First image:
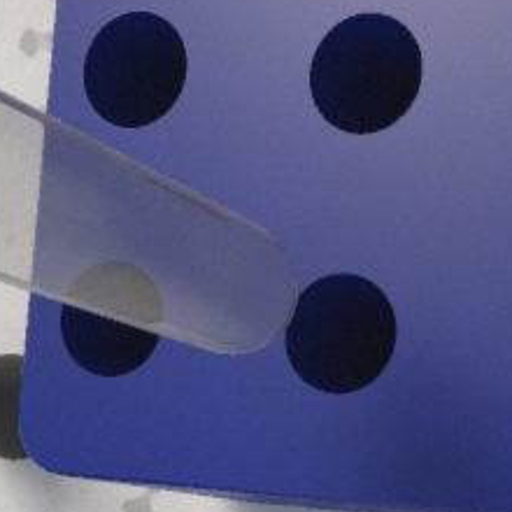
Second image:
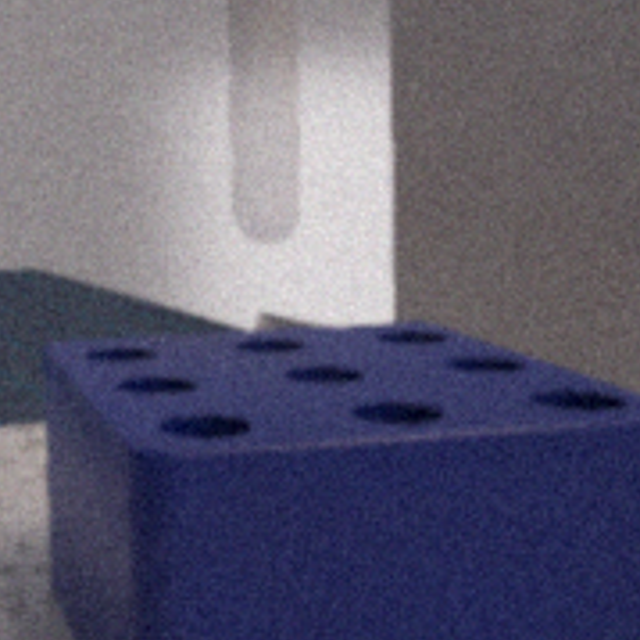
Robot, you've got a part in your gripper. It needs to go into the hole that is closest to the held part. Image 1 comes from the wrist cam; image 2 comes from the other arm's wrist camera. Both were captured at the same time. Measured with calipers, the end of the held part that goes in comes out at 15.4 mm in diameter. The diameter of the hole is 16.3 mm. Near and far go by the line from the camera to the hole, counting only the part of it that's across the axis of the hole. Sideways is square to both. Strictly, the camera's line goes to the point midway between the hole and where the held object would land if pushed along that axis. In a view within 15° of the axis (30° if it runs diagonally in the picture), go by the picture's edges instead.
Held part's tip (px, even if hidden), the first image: [260, 299]
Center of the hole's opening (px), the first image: [340, 333]
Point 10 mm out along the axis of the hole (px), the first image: [308, 320]
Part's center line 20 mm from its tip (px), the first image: [175, 263]
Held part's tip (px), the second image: [267, 242]
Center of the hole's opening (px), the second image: [269, 345]
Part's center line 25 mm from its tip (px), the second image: [265, 133]
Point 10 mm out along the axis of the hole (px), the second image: [268, 302]
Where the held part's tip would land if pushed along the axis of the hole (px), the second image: [269, 345]
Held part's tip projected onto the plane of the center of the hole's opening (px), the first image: [340, 333]
